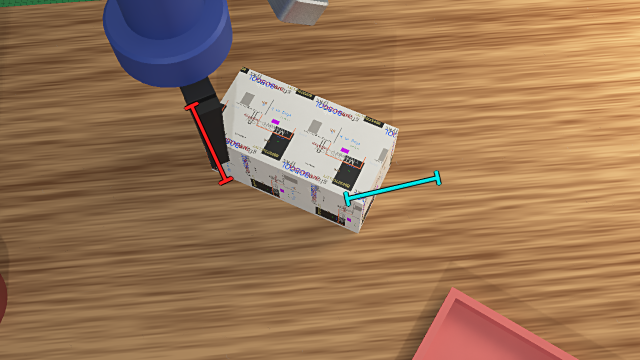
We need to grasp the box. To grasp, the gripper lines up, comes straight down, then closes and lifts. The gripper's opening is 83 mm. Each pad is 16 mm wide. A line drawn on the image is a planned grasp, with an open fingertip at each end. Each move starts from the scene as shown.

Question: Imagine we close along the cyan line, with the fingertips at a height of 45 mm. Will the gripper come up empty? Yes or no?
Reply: Yes

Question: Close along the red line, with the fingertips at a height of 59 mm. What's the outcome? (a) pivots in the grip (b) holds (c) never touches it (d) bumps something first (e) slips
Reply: e
